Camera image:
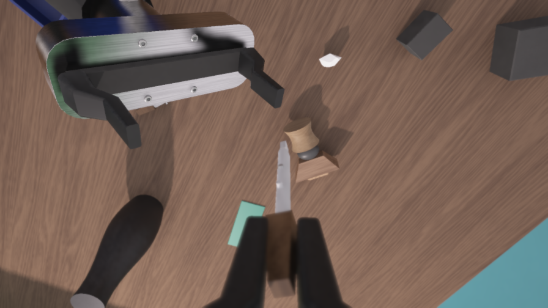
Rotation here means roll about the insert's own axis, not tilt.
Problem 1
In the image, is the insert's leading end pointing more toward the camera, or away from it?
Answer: away
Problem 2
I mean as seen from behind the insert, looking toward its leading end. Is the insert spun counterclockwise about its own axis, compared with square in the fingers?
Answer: yes
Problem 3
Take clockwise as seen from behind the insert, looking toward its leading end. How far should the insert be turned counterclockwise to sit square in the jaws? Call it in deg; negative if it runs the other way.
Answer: -16
